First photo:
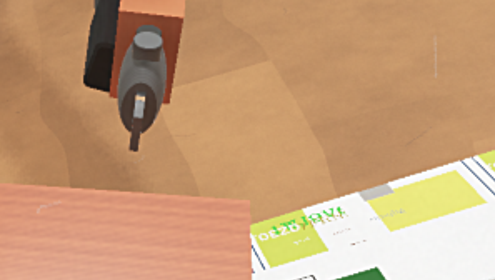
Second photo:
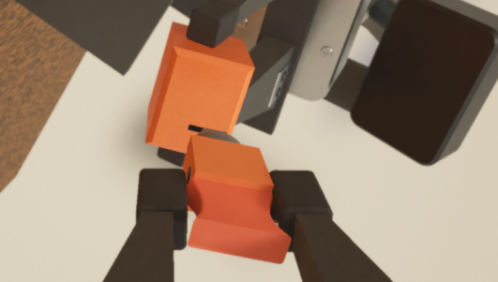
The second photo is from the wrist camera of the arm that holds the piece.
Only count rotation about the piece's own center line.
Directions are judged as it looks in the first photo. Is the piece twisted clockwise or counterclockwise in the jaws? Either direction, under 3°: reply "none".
counterclockwise
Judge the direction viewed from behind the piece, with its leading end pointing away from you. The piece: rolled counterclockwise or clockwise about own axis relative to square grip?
clockwise
